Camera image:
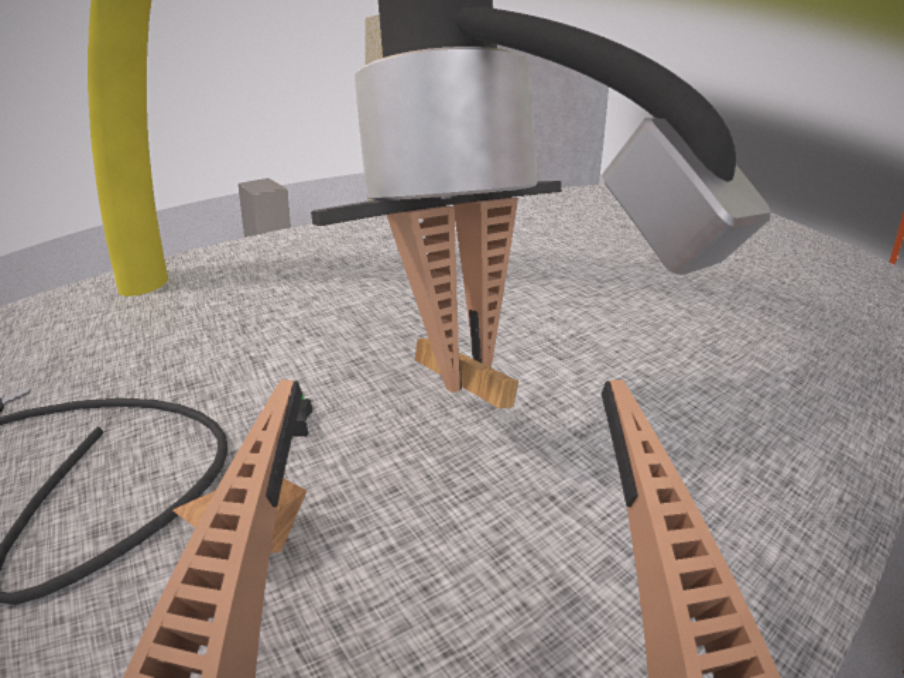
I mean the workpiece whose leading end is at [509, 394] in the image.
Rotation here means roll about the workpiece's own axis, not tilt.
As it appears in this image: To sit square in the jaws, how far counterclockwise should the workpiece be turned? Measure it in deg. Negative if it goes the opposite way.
16.5
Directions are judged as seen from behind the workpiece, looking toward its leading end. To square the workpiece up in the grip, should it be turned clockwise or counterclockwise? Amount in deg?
16.5 deg clockwise
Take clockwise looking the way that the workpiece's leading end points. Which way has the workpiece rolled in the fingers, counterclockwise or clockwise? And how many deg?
16.5 deg counterclockwise
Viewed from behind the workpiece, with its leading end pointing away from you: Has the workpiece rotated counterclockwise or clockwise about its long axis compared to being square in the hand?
Counterclockwise
